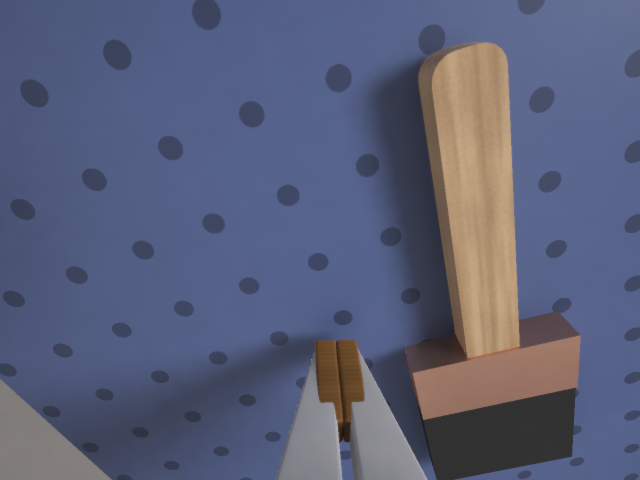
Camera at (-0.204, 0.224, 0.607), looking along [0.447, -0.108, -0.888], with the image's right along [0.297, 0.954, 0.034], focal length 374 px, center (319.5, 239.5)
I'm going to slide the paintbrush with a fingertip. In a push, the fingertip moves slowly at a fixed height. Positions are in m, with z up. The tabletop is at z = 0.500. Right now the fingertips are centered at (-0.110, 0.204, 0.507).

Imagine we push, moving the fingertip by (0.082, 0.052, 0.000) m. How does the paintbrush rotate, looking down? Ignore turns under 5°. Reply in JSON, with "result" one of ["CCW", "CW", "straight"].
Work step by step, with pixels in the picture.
The push goes from (335, 349) to (500, 454).
In the picture, it goes mostly right.
The center of mass is at (487, 353).
The push's line passes below the center of mass.
Pushing right, below the center of mass, turns it counterclockwise.
Answer: {"result": "CCW"}

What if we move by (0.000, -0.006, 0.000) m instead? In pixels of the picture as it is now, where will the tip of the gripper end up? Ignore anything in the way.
(320, 353)

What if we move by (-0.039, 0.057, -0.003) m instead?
(479, 202)
